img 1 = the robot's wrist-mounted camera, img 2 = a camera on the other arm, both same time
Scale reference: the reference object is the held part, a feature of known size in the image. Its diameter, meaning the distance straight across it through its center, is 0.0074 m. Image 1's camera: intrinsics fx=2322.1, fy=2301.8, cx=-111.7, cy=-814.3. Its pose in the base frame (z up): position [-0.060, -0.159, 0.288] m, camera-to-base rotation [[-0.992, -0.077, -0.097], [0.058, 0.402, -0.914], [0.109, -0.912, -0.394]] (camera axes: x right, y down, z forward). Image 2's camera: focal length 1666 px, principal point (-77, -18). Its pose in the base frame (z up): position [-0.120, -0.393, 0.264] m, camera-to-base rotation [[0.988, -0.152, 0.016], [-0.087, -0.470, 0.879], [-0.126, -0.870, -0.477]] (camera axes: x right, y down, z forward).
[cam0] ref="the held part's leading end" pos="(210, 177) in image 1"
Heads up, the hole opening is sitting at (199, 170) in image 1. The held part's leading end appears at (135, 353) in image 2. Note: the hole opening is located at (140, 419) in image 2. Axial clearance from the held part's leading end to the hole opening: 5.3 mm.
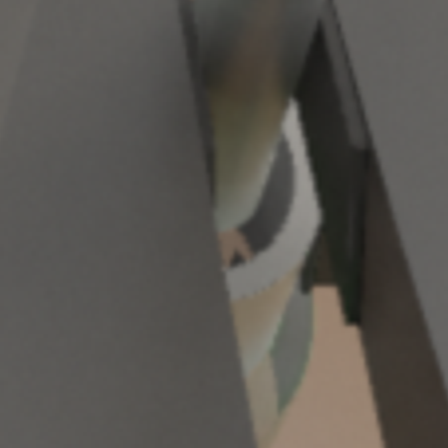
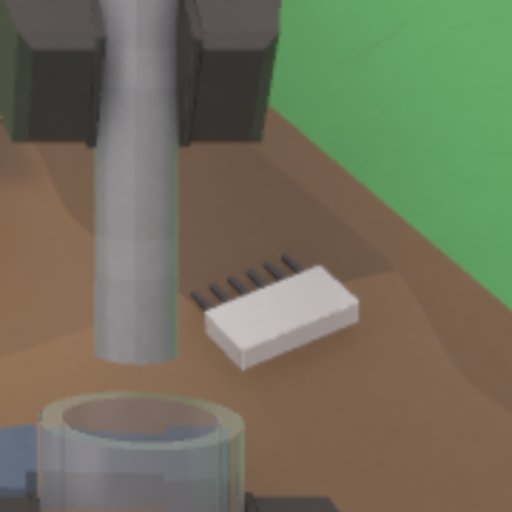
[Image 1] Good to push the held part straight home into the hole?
Yes. It's lined up and straight, so slide it straight in.
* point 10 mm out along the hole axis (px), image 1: (210, 127)
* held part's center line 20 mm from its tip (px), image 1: (234, 83)
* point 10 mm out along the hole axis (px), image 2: (140, 307)
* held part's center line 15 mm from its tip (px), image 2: (136, 187)
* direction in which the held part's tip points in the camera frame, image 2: [0.00, 1.00, 0.02]
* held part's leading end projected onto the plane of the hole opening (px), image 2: (135, 412)
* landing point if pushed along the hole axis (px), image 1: (204, 199)
